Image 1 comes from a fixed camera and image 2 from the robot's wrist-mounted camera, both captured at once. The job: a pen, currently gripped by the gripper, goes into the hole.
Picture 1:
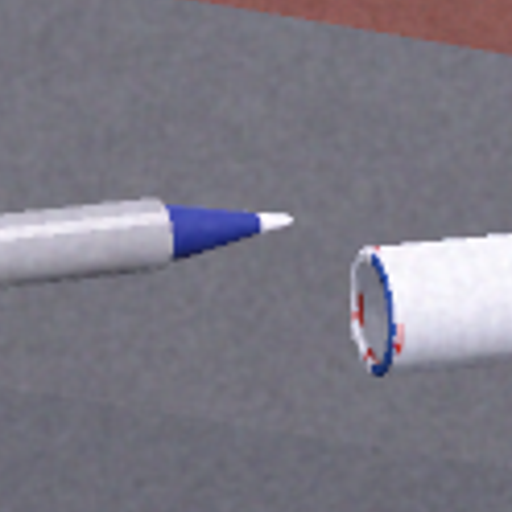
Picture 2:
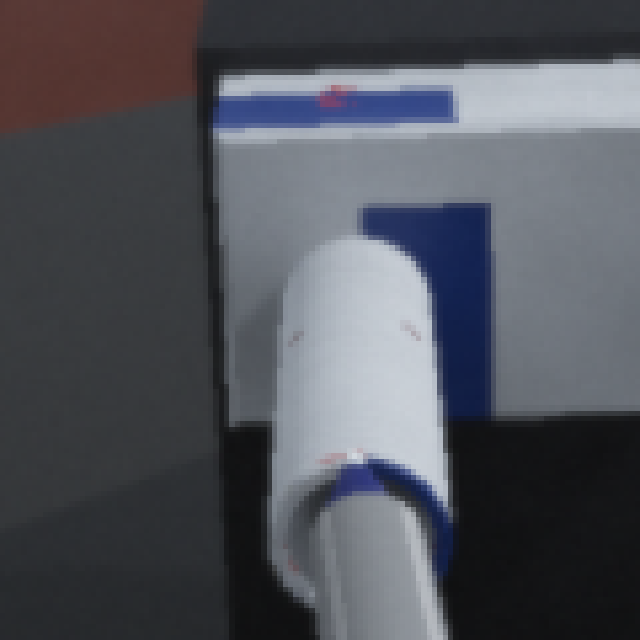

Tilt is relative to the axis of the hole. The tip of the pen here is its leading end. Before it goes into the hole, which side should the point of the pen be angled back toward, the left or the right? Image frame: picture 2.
It should be angled back toward the right.

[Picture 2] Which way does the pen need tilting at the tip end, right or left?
Right

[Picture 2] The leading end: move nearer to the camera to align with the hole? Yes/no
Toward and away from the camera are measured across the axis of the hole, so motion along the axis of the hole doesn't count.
No

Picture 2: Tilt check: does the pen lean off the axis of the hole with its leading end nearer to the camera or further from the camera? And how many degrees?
0 deg

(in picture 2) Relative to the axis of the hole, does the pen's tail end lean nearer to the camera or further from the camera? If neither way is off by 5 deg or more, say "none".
none
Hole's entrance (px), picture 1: (369, 313)
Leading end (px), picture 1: (290, 220)
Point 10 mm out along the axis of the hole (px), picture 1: (283, 321)
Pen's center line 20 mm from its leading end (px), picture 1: (118, 238)
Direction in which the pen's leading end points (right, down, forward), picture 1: [0.89, -0.13, 0.43]
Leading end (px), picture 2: (350, 455)
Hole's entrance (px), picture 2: (360, 542)
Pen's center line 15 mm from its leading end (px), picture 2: (366, 543)
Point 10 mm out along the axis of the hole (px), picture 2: (361, 601)
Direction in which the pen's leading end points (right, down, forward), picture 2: [-0.05, -0.43, 0.90]
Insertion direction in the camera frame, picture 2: [0.02, -0.43, 0.90]
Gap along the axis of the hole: 8.9 mm
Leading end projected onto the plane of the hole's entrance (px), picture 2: (350, 408)
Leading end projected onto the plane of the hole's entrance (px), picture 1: (367, 212)
